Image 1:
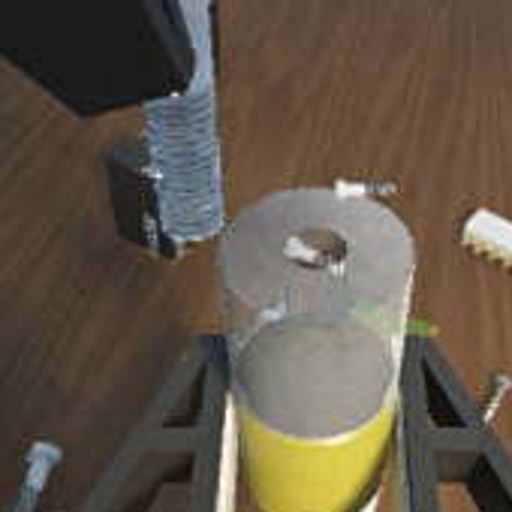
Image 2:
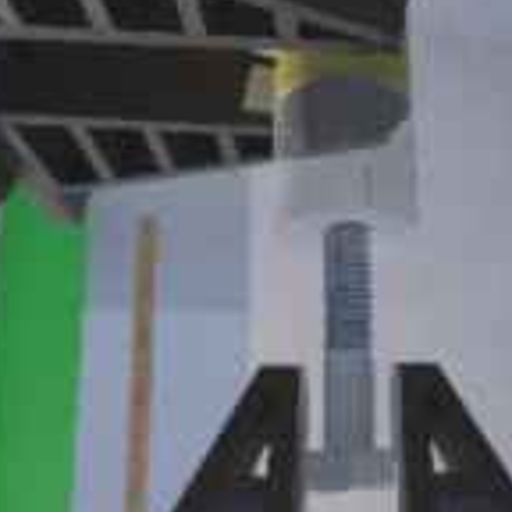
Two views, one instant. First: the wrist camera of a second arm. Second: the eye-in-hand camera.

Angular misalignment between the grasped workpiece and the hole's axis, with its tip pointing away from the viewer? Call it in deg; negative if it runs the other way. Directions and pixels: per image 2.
-2
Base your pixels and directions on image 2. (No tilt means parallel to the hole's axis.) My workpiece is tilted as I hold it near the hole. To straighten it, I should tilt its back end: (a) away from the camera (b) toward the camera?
b
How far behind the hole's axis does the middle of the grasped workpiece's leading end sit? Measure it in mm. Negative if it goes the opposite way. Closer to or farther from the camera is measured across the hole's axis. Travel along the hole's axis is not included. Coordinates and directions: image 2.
-11.8
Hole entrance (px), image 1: [316, 248]
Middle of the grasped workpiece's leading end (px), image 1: [193, 222]
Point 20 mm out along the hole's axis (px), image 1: [317, 65]
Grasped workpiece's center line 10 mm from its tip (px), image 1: [183, 134]
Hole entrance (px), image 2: [346, 238]
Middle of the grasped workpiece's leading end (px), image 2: [347, 228]
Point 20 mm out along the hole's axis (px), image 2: [348, 383]
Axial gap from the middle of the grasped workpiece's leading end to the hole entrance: 3.3 mm
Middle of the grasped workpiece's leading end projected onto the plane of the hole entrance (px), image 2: [346, 203]
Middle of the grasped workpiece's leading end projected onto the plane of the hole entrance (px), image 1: [196, 247]
